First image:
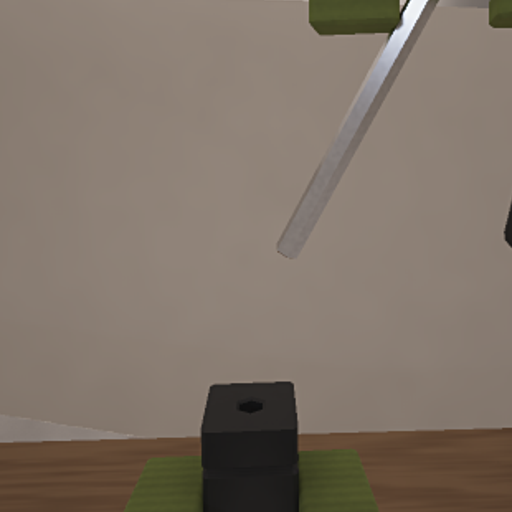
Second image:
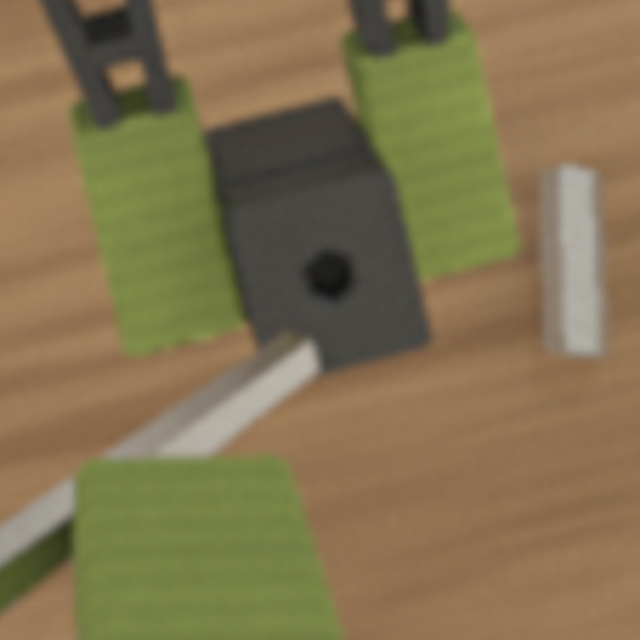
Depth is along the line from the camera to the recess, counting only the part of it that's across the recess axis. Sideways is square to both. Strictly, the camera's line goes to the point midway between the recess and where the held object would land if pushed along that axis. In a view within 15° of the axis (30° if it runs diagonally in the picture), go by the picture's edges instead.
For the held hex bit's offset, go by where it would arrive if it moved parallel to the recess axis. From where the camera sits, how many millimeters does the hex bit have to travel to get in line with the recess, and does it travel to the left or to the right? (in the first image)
5.3 mm, to the left
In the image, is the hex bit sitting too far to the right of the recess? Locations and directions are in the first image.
Yes
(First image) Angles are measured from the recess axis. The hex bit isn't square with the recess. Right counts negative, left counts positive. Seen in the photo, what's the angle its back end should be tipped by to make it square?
26°
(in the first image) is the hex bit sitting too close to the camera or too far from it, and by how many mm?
too close to the camera, 4.9 mm
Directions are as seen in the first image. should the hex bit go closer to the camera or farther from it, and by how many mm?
farther from the camera, 4.9 mm
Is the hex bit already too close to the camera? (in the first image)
Yes
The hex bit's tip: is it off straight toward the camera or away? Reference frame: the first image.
Away, by 14°.
